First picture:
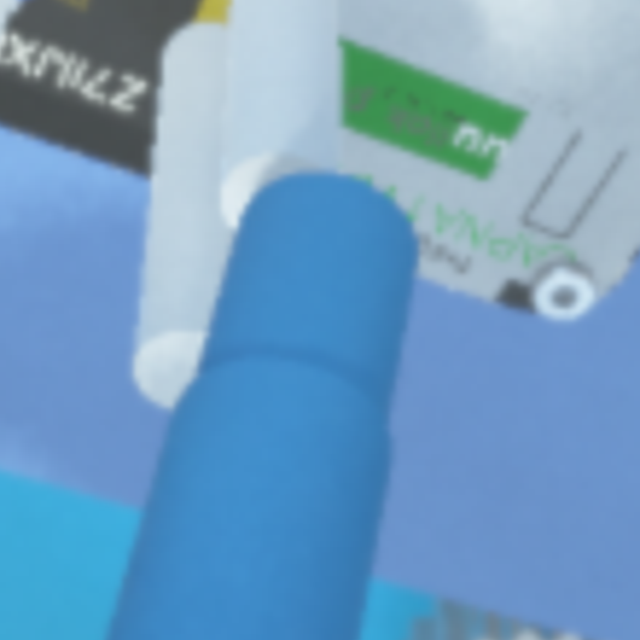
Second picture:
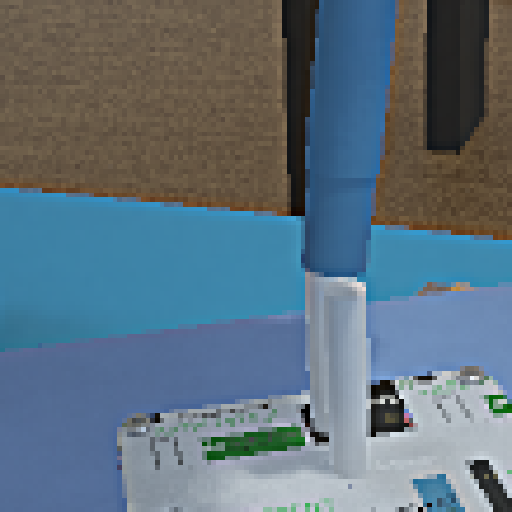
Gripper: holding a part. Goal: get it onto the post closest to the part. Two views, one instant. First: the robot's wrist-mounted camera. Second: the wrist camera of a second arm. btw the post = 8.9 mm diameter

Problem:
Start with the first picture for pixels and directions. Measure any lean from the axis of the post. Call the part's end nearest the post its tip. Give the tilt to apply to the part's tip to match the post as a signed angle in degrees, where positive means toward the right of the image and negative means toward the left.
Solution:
-9°
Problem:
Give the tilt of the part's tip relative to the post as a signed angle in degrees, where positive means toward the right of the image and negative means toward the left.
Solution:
+9°
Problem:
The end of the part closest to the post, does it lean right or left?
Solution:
It leans right.
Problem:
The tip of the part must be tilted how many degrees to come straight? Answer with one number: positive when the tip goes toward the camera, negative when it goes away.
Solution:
-2°
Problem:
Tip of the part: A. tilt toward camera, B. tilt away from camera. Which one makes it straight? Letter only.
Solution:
B
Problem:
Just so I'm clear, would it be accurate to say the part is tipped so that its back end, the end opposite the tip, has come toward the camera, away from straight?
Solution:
No
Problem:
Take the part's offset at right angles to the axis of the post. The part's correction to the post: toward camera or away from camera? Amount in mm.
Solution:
Away from camera, 1.5 mm.
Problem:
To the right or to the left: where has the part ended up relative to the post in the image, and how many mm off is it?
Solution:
To the right, 3.5 mm
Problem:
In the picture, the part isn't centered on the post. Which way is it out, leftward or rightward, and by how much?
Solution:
Rightward, 3.5 mm
